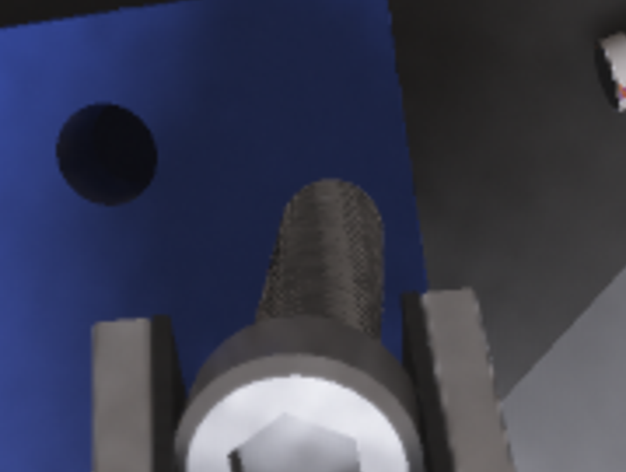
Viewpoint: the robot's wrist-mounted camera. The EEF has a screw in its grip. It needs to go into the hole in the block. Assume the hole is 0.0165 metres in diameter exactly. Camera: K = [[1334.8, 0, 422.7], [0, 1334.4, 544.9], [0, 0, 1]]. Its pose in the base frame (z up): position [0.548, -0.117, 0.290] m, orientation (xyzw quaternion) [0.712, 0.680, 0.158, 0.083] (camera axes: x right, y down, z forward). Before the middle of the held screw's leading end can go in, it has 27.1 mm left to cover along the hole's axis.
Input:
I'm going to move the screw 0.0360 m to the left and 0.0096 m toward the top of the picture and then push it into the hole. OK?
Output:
No. Swing the screw's rear end 5° to the right and 10° toward the top of the picture, pivoting on its tip. Then make that move, and slide it straight in.
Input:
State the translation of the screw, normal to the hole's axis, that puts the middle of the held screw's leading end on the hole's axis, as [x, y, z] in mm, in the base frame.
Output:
[-10.5, -35.7, 0.0]
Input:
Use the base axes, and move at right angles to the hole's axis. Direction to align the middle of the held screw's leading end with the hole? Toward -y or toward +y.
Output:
-y
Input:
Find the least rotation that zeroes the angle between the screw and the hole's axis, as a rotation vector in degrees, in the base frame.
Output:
[-6, -10, 0]
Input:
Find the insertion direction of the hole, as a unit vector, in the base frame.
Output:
[0.00, 0.00, -1.00]
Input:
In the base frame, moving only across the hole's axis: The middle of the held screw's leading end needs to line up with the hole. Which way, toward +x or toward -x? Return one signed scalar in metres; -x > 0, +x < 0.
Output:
0.0105
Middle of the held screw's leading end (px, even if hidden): (332, 229)
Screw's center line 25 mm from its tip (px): (324, 281)
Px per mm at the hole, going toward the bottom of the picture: 6.3
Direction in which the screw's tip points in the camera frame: [-0.02, -0.49, 0.87]
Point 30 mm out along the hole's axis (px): (84, 167)
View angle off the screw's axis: 16°
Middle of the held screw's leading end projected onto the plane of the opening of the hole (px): (324, 211)
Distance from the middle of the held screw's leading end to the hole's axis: 0.0372 m
